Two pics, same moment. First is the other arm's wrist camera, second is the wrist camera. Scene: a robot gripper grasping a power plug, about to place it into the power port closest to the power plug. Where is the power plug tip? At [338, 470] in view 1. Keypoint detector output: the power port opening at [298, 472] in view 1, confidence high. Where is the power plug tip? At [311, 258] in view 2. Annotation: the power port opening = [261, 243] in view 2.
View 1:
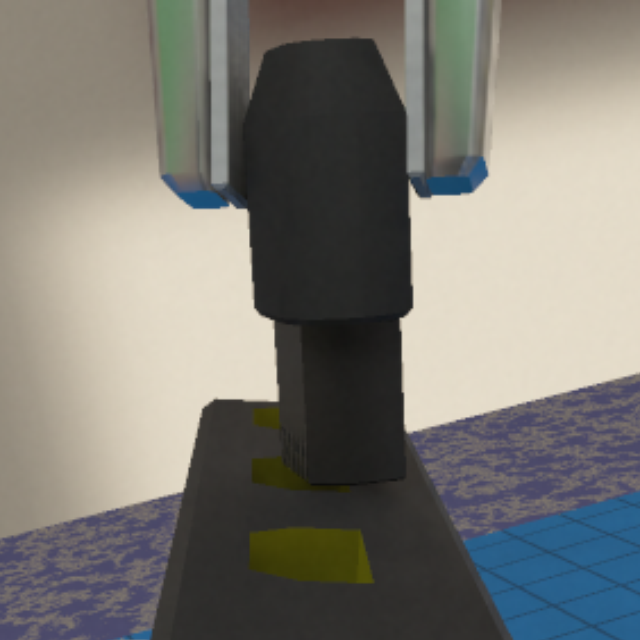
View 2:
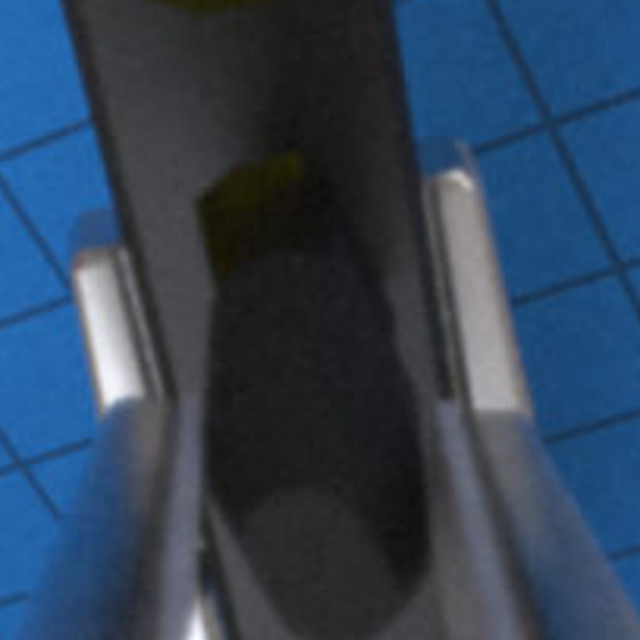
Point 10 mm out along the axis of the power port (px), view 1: [304, 367]
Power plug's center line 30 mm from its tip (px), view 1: [322, 136]
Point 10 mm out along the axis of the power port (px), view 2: [274, 312]
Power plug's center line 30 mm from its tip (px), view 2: [318, 496]
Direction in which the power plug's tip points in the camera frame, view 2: [0.02, -0.54, 0.84]
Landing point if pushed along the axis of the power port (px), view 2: [310, 253]
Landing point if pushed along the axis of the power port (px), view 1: [338, 478]

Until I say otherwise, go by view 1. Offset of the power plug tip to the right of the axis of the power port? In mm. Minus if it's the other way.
+4

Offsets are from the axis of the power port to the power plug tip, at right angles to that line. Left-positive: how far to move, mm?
4 mm

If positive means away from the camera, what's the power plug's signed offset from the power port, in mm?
-2 mm

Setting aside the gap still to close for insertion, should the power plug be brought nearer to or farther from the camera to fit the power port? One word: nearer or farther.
farther

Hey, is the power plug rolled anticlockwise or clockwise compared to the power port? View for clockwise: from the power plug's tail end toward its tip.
Anticlockwise

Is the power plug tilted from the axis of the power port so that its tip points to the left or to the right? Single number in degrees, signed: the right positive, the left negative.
+6
